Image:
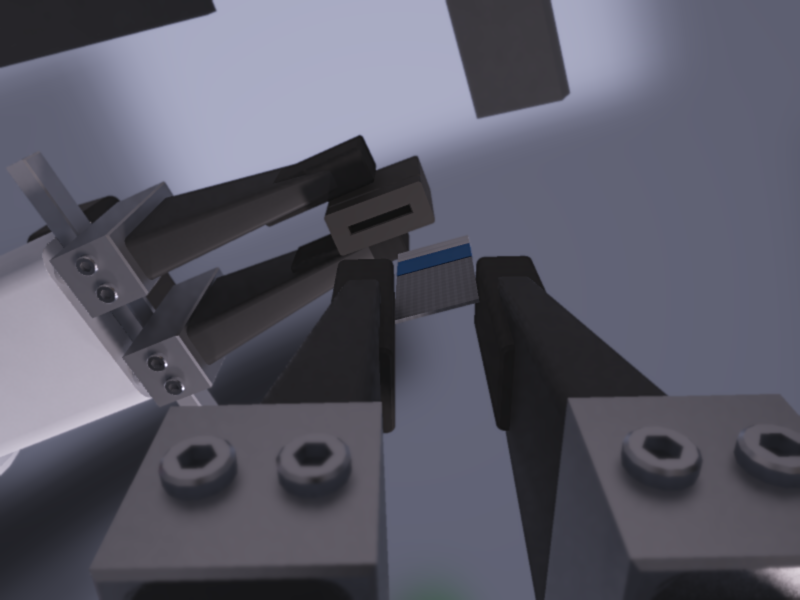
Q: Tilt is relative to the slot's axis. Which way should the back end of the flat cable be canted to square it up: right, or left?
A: It should be canted right.
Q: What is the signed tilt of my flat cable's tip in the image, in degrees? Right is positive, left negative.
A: 2°
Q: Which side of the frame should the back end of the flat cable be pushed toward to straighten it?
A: Right
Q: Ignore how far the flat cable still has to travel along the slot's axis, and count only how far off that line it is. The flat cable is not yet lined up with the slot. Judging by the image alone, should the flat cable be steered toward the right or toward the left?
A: Toward the left
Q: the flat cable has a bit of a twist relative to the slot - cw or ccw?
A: cw
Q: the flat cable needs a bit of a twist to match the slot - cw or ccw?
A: ccw
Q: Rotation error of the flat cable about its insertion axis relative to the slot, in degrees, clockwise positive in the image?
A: +3
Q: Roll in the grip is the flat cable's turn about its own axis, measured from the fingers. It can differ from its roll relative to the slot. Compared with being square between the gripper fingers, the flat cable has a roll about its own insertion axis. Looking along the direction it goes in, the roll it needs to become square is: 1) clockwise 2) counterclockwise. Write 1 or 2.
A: 1
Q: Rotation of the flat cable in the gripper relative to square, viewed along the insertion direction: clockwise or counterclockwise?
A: Counterclockwise
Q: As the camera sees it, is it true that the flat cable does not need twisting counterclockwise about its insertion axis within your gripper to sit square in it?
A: Yes
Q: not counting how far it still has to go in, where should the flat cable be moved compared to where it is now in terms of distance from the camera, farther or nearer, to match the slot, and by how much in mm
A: farther, 2.4 mm
